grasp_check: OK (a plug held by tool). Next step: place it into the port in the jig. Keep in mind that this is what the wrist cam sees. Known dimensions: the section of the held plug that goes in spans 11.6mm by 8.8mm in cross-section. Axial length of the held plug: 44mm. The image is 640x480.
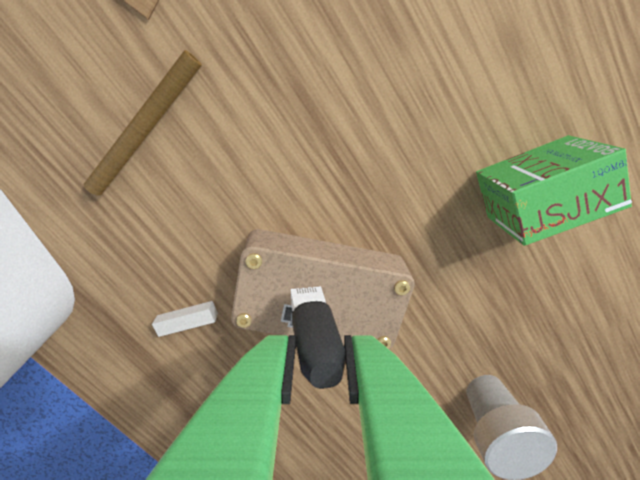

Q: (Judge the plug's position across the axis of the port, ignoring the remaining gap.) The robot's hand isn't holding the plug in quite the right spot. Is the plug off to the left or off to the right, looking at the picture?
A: It's off to the right.
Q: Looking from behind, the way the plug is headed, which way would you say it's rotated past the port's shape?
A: Counterclockwise.
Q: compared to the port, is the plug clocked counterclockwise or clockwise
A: counterclockwise
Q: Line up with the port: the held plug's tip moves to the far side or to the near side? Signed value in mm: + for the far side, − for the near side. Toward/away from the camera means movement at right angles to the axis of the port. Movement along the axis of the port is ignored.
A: 15.1
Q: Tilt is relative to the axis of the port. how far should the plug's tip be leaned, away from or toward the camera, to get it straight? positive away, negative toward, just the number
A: +1.8°
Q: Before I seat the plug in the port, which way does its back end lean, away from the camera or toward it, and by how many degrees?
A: Away from the camera, by 1.8 degrees.
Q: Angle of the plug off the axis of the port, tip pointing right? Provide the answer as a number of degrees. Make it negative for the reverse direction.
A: -7.9
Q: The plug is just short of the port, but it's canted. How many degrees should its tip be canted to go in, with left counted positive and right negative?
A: -7.9°
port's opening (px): (298, 315)
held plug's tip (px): (305, 294)
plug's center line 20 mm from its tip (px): (313, 325)
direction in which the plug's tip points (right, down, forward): [-0.17, -0.41, 0.90]
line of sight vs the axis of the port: 33.1°
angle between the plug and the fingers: 10.9°
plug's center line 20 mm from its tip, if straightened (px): (305, 324)
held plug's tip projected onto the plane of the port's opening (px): (305, 284)
